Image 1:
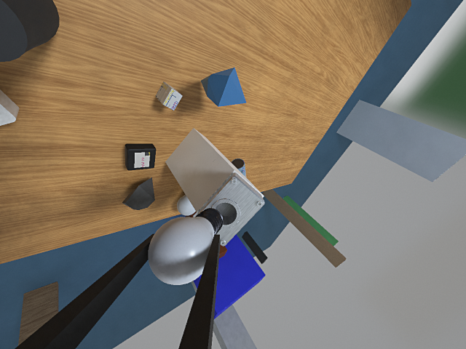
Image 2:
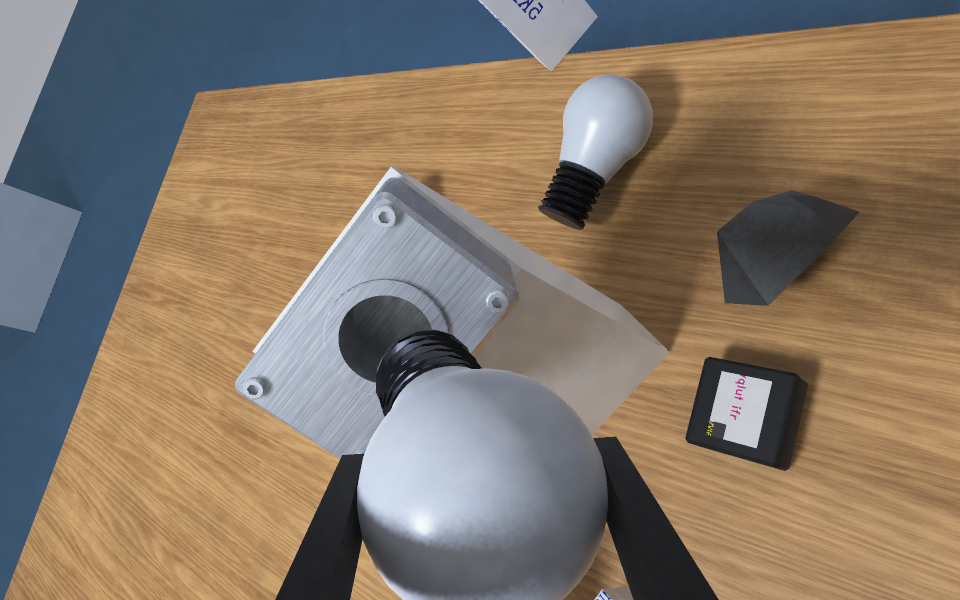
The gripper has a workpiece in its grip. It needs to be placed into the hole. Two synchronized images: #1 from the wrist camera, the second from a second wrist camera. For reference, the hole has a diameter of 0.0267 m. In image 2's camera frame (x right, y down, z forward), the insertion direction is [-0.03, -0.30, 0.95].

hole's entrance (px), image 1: x=225, y=213
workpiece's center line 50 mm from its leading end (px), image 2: x=476, y=480
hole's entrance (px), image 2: x=386, y=340
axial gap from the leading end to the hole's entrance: 21 mm
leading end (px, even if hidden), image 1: x=211, y=219
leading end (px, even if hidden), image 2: x=425, y=375
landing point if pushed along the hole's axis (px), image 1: x=214, y=212
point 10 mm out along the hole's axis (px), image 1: x=224, y=217

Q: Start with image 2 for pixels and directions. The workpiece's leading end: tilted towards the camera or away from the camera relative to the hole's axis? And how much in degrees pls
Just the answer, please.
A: away, 4°

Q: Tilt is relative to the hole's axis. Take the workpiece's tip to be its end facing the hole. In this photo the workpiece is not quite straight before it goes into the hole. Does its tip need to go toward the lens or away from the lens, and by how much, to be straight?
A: Toward the lens, 4°

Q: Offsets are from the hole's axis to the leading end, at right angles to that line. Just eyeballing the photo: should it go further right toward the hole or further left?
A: It should go further left.
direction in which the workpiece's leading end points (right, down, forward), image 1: [0.26, -0.12, 0.96]
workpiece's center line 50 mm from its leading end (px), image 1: x=185, y=245
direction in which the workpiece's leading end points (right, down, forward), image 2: [-0.26, -0.28, 0.92]
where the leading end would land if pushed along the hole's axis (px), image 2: x=428, y=344
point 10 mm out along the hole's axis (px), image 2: x=382, y=354

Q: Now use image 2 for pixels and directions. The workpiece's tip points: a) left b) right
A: a

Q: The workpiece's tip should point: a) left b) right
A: b

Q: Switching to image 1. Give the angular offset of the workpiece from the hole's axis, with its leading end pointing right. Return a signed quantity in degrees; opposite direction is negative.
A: 13
